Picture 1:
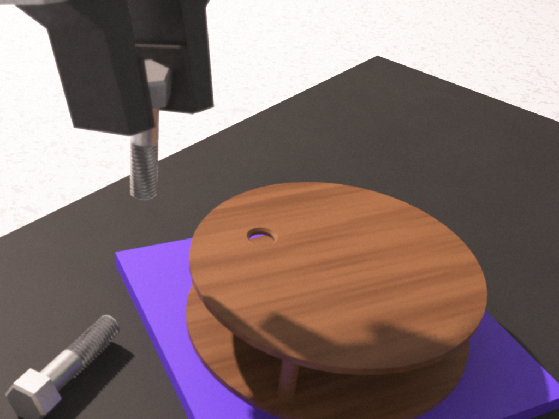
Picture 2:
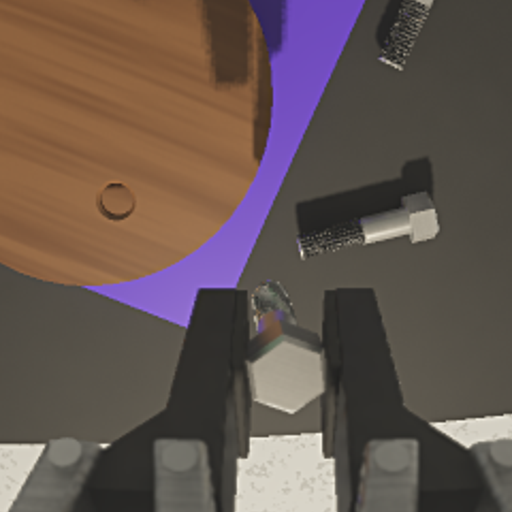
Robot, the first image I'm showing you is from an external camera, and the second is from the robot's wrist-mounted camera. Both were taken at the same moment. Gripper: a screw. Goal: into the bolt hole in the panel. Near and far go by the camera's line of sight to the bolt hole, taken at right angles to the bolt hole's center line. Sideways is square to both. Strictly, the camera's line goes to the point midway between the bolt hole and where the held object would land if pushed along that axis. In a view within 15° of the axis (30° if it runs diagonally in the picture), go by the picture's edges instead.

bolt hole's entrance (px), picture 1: (262, 236)
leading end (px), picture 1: (143, 192)
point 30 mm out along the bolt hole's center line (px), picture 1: (271, 158)
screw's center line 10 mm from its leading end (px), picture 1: (144, 164)
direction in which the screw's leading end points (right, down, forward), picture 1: [-0.12, 0.77, 0.63]
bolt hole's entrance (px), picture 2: (115, 200)
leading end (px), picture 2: (270, 297)
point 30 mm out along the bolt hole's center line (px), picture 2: (84, 237)
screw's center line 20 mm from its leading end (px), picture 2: (277, 331)
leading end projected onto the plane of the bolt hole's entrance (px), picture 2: (269, 258)
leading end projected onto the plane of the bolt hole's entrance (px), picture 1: (142, 261)
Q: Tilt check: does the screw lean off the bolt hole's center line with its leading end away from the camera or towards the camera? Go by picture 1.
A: away
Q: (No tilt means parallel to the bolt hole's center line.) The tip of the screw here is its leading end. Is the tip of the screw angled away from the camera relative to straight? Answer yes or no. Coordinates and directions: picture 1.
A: yes
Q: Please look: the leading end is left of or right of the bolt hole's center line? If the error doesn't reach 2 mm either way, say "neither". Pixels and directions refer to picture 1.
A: left
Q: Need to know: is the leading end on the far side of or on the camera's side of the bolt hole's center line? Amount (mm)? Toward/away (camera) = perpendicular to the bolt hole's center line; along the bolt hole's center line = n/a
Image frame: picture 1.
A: 17.4 mm to the camera's side
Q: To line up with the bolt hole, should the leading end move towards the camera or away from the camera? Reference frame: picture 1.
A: away
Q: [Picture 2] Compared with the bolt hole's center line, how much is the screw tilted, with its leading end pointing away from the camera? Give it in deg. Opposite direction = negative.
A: 5
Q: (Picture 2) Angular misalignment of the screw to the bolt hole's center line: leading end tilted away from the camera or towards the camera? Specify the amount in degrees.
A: 5° away
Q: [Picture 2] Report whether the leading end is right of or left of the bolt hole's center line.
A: right
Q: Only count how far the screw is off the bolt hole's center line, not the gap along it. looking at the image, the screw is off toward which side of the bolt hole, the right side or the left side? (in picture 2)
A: the right side
